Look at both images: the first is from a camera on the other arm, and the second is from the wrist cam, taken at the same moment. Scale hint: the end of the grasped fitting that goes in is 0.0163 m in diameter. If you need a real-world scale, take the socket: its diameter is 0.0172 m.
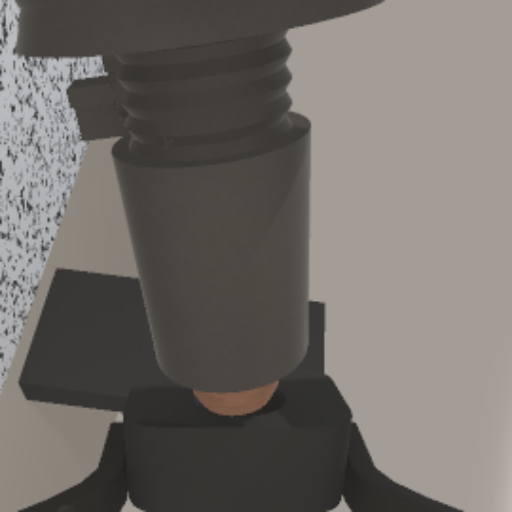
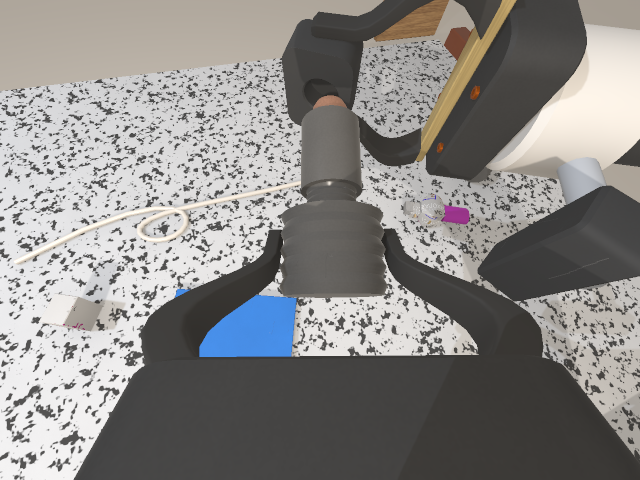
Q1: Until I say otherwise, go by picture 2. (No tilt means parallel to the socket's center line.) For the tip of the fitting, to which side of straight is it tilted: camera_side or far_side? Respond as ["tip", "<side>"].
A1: ["tip", "camera_side"]

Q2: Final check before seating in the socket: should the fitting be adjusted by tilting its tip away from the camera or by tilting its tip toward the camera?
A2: It should be adjusted by tilting its tip 2° away from the camera.

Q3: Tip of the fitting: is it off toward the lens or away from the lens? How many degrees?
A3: Toward the lens, 2°

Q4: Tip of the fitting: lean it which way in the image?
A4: Right

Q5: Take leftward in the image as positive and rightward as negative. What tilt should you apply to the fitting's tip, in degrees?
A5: -18°

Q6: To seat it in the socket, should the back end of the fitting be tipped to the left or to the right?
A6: left

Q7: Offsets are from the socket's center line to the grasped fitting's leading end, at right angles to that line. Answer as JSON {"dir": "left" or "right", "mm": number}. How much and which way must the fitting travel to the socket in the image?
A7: {"dir": "left", "mm": 6}

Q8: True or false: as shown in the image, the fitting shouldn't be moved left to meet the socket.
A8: False

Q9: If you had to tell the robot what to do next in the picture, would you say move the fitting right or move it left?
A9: I'd say move it left.
